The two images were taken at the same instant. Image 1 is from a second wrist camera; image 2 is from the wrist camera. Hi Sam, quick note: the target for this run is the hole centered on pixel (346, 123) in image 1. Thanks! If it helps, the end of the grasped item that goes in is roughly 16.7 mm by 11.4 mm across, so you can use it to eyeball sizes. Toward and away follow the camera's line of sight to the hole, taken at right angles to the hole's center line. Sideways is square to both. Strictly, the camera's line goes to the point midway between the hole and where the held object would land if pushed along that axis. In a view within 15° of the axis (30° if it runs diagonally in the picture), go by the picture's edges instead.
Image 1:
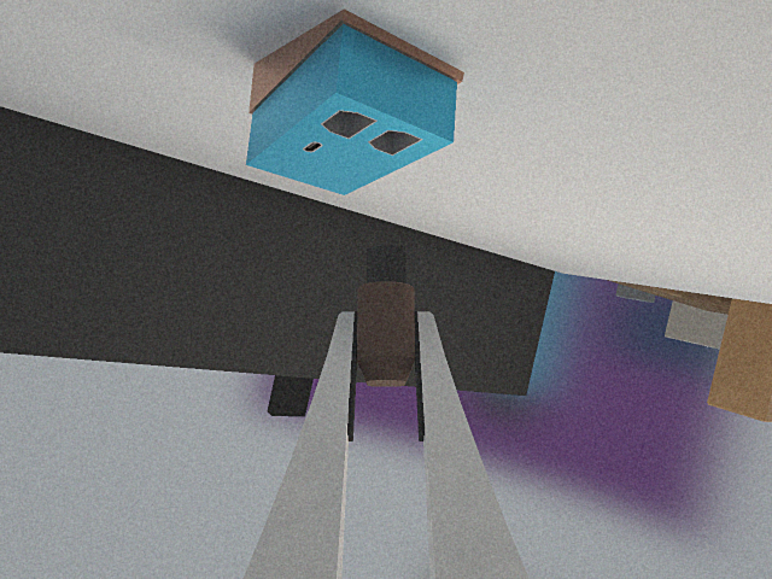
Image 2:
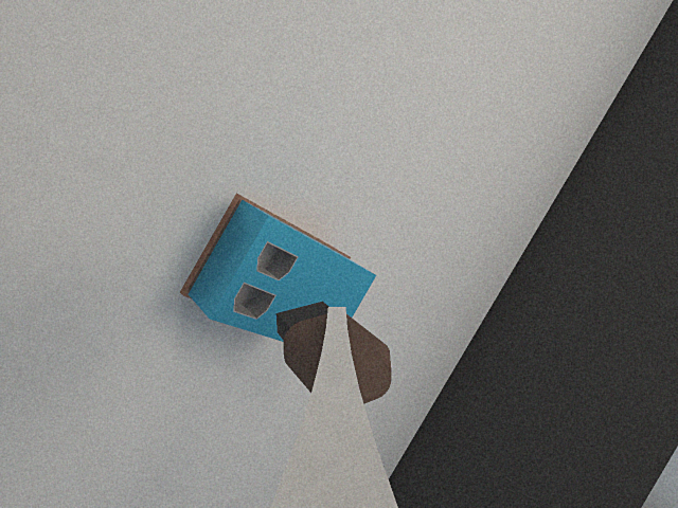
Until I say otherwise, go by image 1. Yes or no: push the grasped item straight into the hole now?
No. Tilt the grasped item's tail end 4.0° left and 6.3° farther from the camera, pivoting on its tip. Twist it 35.4° clockwise, as seen from its tail end. Shift the grasped item 16.3 mm left and 6.9 mm farther from the camera. Then push it straight in.
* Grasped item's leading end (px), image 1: (386, 254)
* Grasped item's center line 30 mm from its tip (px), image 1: (386, 351)
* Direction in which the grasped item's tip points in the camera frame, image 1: [0.00, -0.96, 0.29]
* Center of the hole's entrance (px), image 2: (252, 302)
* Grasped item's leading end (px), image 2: (300, 322)
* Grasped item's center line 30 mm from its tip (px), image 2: (348, 368)
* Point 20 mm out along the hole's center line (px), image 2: (276, 324)
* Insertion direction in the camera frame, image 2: [-0.60, -0.36, 0.72]
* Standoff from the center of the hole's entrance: 45.2 mm
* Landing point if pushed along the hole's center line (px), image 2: (238, 269)
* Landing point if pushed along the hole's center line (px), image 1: (396, 118)
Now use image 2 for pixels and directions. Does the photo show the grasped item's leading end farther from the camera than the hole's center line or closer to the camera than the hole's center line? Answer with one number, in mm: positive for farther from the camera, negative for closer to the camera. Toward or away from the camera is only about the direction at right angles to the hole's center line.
-16.6
